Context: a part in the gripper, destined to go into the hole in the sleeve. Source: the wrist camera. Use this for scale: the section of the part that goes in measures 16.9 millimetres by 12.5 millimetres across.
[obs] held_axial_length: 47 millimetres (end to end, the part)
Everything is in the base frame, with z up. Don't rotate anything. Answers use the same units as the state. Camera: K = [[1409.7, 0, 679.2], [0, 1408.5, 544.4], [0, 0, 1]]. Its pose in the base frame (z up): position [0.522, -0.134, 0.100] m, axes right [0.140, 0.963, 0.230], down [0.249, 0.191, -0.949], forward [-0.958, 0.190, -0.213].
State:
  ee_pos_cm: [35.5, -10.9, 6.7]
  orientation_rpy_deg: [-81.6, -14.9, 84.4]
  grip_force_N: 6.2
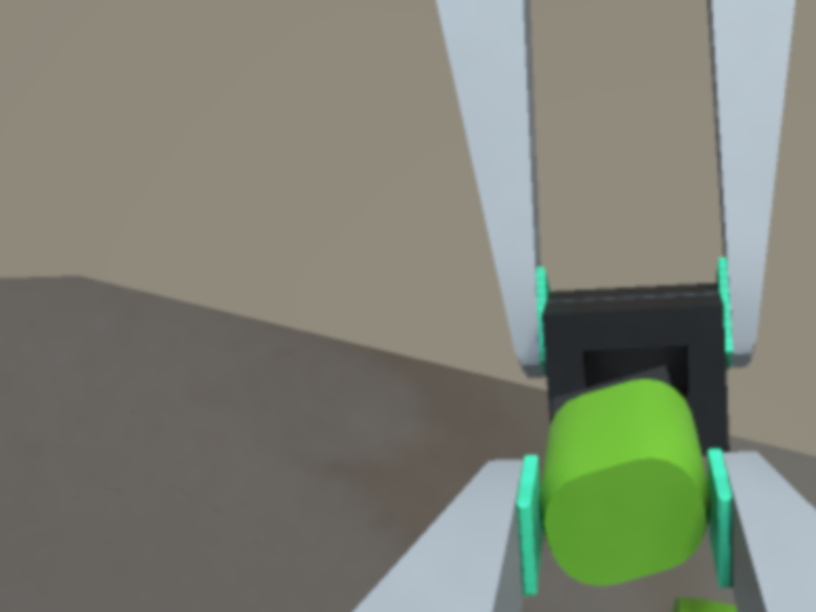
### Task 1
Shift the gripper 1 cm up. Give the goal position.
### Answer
[35.5, -10.9, 7.7]
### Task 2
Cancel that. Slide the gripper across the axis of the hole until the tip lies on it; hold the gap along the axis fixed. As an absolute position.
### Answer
[35.5, -10.6, 6.6]
